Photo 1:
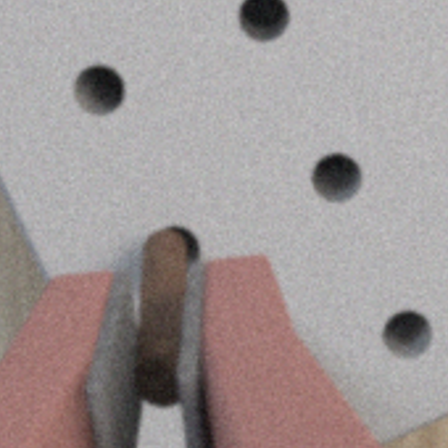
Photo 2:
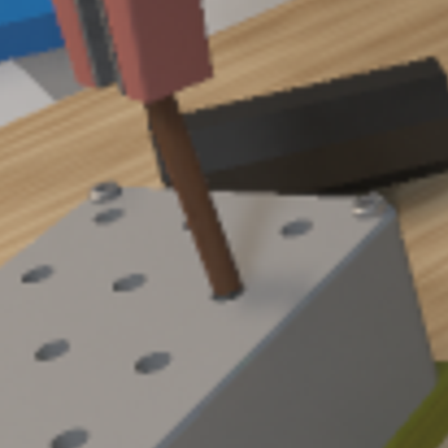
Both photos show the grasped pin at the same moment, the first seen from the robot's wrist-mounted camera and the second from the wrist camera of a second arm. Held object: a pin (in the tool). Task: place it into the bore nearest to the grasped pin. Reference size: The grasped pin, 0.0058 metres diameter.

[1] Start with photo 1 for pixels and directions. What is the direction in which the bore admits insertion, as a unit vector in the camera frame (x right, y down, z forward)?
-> [-0.05, -0.11, 0.99]
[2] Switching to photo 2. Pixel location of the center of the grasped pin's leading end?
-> (228, 288)
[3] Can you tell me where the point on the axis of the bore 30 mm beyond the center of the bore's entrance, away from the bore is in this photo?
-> (179, 142)
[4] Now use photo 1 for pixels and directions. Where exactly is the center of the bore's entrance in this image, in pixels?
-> (175, 250)
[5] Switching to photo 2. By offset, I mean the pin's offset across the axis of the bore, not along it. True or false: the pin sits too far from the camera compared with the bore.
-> False
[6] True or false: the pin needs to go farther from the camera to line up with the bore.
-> True
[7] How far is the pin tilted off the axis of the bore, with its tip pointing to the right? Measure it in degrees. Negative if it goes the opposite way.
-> 2
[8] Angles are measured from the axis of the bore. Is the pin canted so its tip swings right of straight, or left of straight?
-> Right
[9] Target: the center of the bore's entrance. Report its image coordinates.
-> (228, 291)
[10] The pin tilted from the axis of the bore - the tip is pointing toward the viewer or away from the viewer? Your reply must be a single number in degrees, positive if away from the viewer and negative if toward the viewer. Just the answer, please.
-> -3
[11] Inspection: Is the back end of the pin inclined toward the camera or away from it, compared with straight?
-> The back end is inclined 3° away from the camera.
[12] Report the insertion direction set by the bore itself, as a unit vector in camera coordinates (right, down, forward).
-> [0.21, 0.78, 0.59]
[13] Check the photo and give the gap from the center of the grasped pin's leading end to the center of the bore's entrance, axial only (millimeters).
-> 1.4
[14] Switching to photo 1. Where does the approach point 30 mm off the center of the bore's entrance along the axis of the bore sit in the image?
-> (160, 312)
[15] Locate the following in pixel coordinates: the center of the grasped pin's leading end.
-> (164, 249)
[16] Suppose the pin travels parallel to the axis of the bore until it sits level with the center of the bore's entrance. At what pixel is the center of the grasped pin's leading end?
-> (164, 247)
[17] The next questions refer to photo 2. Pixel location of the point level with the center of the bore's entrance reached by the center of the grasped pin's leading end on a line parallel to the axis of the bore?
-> (230, 295)
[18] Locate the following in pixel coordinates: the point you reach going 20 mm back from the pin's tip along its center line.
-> (191, 188)
